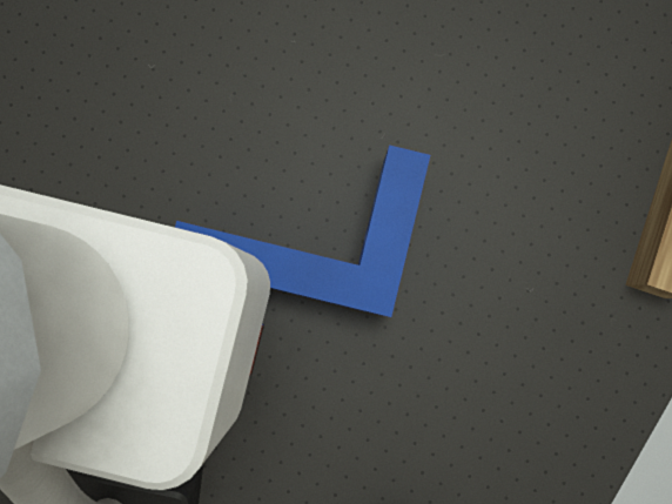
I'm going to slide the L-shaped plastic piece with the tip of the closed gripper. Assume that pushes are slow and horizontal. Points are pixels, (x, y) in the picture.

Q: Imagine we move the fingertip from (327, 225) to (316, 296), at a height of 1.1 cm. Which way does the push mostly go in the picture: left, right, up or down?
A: down

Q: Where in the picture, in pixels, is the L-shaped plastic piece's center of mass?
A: (323, 250)

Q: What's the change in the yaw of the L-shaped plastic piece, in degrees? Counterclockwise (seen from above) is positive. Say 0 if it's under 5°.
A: 0
